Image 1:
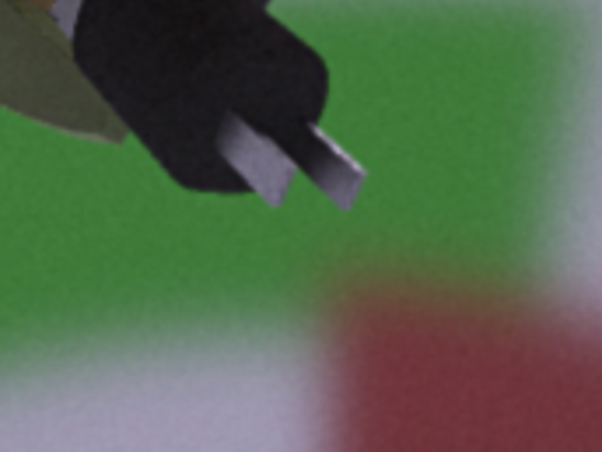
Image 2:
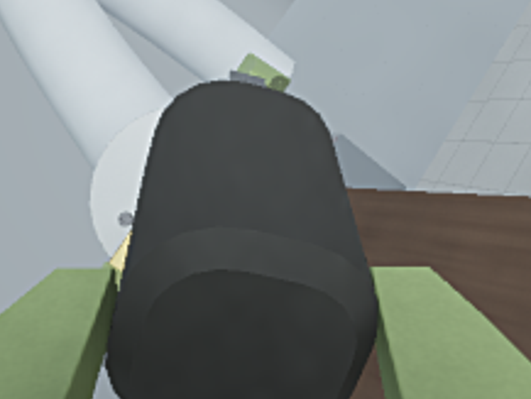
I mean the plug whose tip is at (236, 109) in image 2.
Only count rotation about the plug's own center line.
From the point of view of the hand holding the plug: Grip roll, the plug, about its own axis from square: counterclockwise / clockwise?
Clockwise

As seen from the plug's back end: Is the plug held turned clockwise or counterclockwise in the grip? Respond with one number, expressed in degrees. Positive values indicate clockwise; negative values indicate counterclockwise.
17
